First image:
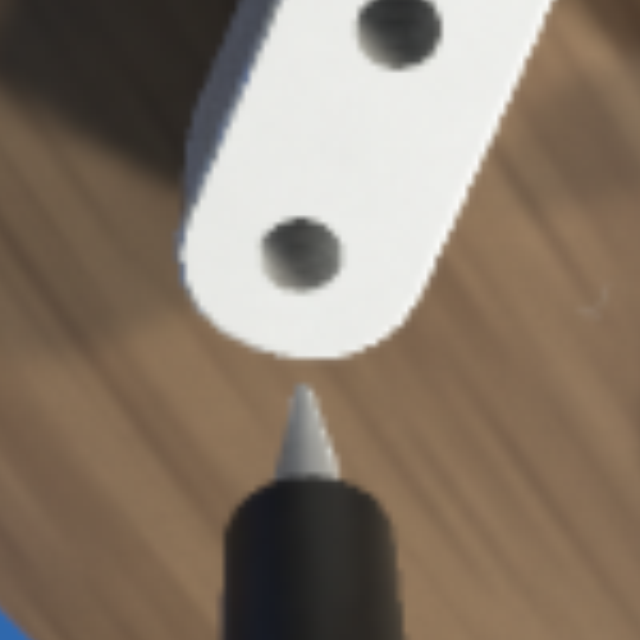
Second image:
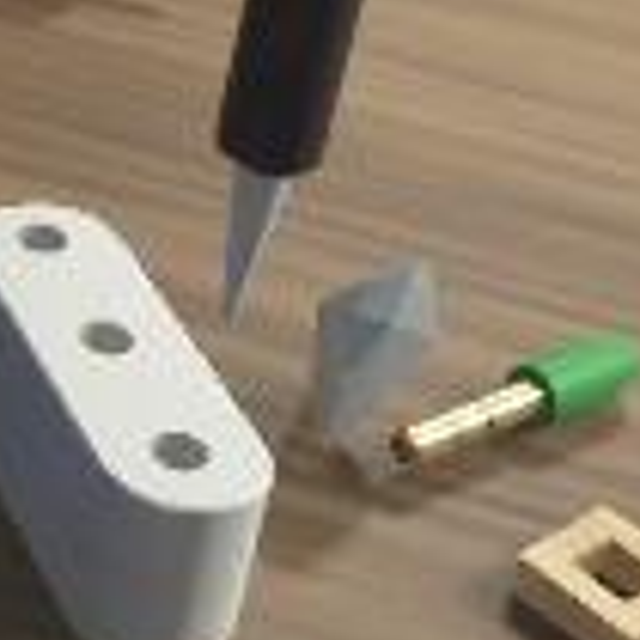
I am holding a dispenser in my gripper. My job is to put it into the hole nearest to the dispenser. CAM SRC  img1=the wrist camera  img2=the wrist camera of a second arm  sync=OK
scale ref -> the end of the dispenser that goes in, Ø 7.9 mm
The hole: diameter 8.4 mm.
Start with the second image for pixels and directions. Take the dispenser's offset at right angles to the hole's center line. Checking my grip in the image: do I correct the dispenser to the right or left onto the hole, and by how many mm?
Left, 2.2 mm

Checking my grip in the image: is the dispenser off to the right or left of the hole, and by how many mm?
Right, 2.2 mm

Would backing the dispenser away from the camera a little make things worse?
No

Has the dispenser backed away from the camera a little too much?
No

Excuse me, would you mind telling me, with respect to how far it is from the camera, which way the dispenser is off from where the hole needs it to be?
Too near the camera
